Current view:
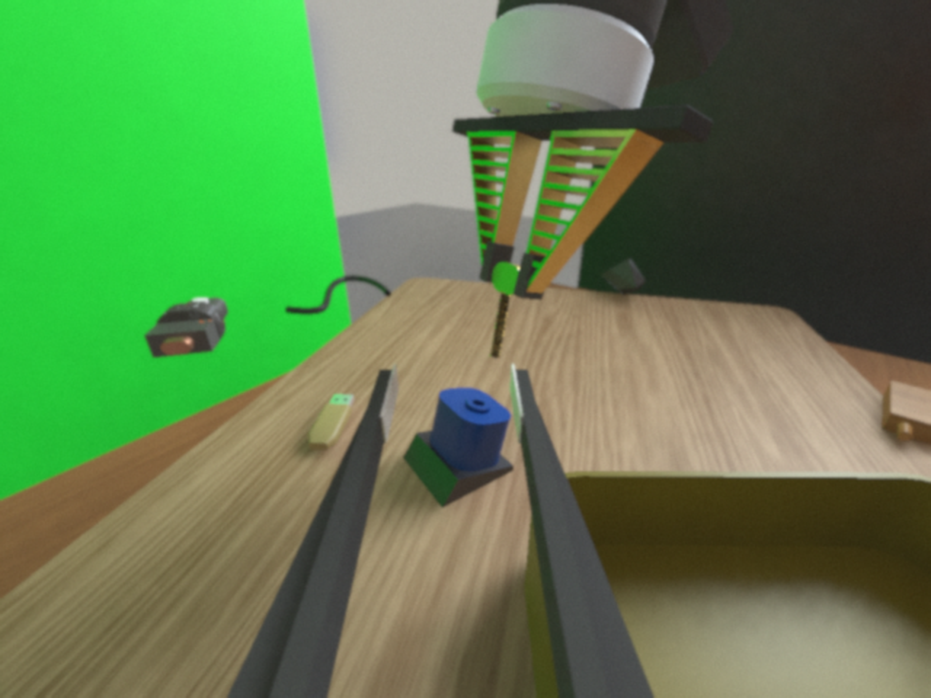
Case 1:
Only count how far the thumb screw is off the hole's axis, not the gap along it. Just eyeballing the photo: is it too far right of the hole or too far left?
It's too far right.
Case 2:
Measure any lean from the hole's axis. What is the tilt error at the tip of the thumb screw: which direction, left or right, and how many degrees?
Right, 4°
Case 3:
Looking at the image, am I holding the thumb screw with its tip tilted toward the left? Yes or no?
No
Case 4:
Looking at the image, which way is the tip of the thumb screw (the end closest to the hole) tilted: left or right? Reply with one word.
right
